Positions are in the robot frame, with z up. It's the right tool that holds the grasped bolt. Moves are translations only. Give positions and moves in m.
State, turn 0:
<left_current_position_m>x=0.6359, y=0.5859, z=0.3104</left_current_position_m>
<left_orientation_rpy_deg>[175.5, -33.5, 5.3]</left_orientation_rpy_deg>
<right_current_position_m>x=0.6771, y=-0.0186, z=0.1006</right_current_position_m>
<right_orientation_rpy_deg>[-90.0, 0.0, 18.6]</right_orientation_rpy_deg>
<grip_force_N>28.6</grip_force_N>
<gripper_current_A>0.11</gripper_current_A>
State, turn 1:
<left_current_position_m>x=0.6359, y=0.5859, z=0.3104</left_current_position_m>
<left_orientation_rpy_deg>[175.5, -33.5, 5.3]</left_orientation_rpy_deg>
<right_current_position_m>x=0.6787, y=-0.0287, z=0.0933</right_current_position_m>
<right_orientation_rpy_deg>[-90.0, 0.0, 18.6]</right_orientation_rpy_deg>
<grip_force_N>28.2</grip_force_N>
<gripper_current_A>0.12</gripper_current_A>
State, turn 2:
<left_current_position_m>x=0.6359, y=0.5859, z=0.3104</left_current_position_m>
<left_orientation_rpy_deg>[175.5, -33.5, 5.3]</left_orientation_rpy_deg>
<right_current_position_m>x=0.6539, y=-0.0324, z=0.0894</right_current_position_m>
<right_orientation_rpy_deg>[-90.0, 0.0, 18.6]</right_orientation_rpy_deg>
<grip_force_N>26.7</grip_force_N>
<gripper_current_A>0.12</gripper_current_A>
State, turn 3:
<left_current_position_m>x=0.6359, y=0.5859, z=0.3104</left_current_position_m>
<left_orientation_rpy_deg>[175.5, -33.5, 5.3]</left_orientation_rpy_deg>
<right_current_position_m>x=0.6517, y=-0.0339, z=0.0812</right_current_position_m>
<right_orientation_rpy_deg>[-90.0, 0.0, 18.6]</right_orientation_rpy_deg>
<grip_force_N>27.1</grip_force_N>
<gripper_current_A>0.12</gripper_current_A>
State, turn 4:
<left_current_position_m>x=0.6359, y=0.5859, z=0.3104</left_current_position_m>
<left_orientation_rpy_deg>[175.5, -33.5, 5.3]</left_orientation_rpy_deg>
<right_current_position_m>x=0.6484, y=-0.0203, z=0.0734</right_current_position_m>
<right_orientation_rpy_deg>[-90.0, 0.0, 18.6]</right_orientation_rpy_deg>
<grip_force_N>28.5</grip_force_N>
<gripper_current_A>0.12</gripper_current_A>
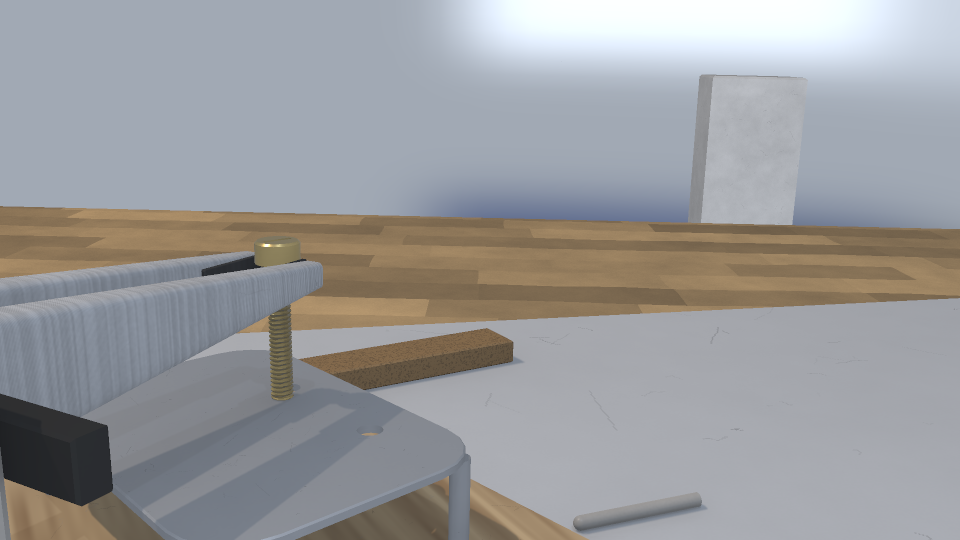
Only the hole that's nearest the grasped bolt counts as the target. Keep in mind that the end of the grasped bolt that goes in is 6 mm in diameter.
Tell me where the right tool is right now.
x=0.6484, y=-0.0203, z=0.0734

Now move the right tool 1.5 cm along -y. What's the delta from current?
x=0.0000, y=-0.0150, z=0.0000

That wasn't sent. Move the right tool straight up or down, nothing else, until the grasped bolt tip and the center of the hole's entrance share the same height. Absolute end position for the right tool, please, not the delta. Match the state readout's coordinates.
x=0.6484, y=-0.0203, z=0.0733

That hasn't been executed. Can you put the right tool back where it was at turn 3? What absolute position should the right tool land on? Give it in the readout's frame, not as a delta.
x=0.6517, y=-0.0339, z=0.0812
